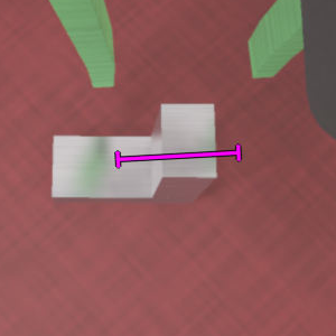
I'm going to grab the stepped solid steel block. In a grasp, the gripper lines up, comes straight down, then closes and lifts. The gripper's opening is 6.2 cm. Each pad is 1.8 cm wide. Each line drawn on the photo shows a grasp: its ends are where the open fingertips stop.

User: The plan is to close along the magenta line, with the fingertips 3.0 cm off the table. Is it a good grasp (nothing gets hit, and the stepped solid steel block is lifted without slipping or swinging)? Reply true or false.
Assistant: true
